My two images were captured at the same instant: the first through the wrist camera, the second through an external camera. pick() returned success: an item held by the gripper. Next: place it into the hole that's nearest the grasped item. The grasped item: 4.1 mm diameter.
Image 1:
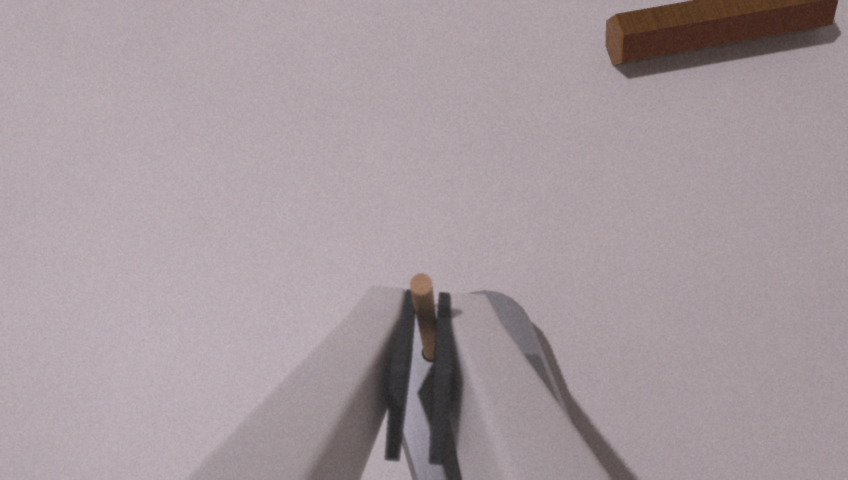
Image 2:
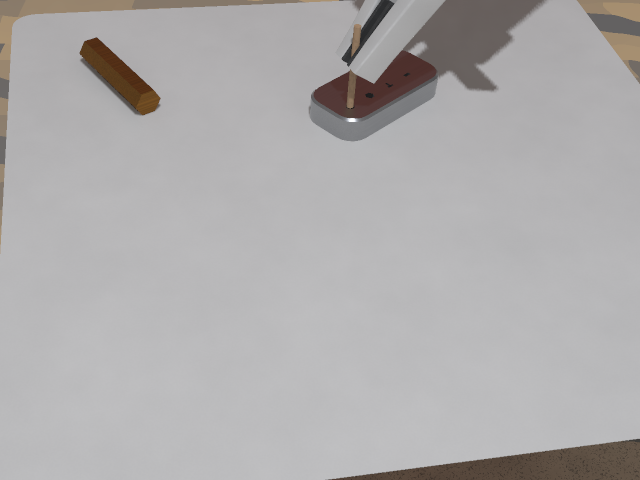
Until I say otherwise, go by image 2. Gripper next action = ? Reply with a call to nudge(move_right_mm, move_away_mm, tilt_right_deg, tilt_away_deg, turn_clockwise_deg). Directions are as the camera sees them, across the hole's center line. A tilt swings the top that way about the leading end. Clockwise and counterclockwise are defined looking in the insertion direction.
nudge(0.2, 0.1, 0, 0, 0)

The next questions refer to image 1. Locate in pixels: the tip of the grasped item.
(431, 351)

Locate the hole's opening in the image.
(431, 352)

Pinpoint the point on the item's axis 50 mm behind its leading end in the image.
(421, 288)

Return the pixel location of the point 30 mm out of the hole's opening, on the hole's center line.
(425, 319)

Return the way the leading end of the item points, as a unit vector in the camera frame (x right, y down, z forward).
[0.05, 0.39, 0.92]

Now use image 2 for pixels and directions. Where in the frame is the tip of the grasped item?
(349, 106)

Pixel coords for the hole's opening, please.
(350, 106)

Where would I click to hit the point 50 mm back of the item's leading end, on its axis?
(357, 30)

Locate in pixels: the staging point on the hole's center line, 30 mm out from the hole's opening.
(354, 62)

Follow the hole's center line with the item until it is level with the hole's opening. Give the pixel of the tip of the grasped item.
(349, 106)

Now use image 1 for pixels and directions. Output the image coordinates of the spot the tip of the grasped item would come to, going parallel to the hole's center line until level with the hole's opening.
(431, 351)
